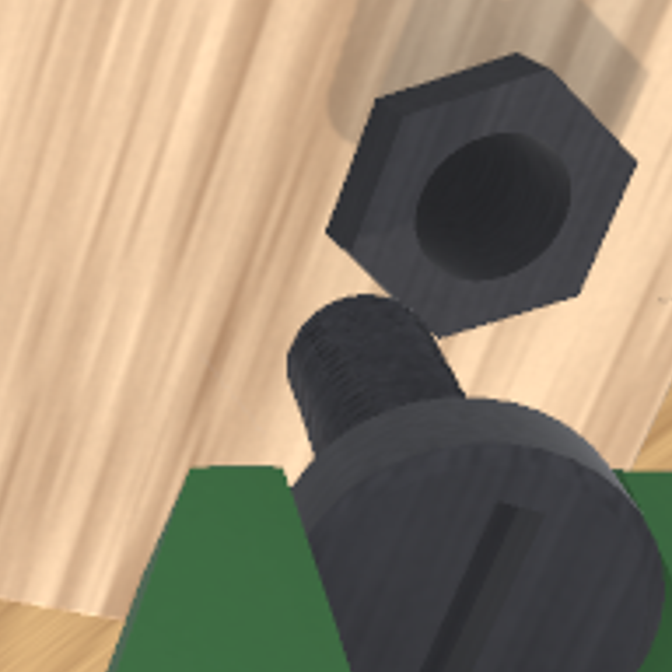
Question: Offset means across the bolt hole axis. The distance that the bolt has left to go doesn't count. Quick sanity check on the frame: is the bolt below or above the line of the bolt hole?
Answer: Below
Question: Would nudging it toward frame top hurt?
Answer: No
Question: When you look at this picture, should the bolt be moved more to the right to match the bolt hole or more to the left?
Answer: right
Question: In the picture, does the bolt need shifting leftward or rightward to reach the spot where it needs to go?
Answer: It needs shifting rightward.
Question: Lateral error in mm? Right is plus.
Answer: -12.4 mm
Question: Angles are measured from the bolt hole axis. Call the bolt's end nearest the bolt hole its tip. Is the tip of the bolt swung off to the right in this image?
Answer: Yes.
